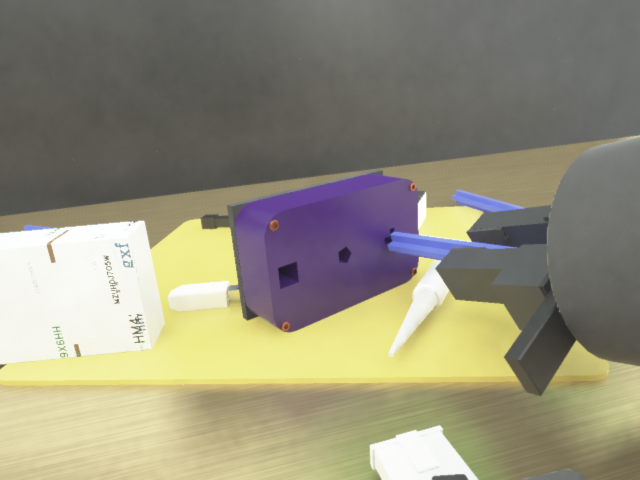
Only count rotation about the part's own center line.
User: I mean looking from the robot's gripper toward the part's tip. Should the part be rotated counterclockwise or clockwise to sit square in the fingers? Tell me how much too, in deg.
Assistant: 9° counterclockwise
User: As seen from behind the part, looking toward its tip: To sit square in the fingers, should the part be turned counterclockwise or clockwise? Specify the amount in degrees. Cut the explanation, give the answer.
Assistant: 9° counterclockwise
